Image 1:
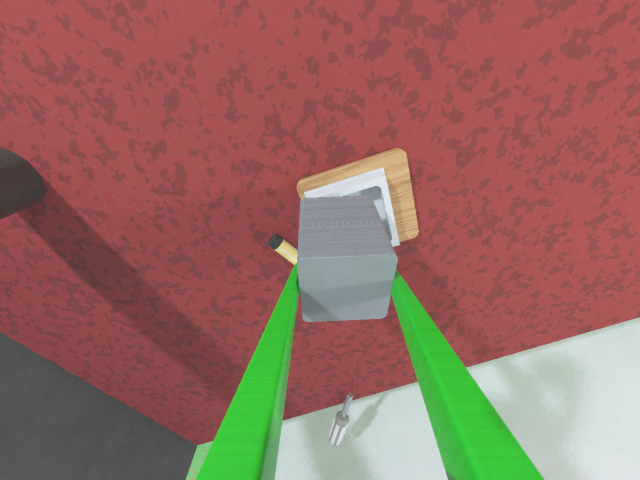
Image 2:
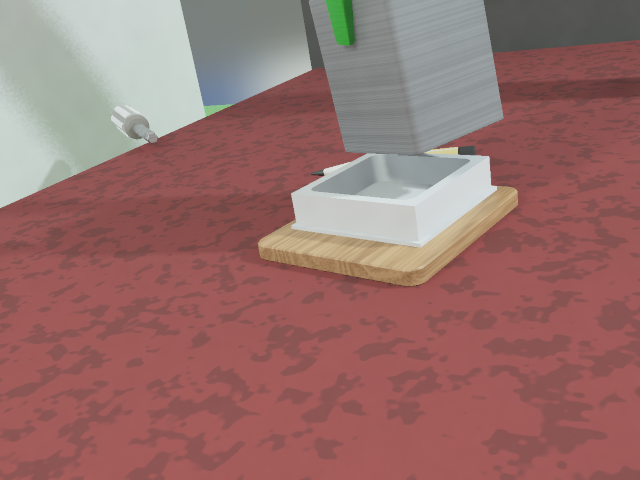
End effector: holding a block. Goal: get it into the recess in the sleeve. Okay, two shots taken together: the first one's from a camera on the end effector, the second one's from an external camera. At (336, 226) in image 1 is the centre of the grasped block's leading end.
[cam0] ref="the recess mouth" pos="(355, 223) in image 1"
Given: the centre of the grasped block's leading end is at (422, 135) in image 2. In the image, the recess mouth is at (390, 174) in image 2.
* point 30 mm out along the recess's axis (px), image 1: (359, 240)
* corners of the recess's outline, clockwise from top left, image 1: (313, 204), (380, 184), (393, 241), (333, 257)
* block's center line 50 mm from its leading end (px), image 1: (342, 266)
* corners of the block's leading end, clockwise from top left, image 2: (342, 152), (426, 119), (507, 117), (417, 155)
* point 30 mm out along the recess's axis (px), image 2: (383, 114)
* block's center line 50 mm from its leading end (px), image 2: (400, 31)
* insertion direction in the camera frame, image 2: [0.16, 0.92, 0.37]
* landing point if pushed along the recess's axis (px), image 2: (425, 165)
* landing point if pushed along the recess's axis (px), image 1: (335, 218)
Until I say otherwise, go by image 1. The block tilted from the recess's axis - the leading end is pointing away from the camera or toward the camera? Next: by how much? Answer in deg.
toward, 6°
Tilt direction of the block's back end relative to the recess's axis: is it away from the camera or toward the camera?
away
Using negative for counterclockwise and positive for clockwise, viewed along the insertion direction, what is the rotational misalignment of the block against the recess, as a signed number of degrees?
+17°
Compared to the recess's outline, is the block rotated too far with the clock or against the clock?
with
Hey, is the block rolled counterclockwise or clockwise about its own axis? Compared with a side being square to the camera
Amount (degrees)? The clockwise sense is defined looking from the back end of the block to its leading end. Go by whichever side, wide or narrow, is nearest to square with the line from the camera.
clockwise, 8°
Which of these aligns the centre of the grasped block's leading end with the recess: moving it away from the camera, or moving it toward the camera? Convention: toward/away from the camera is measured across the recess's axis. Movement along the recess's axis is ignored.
away
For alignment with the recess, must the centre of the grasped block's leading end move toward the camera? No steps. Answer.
no
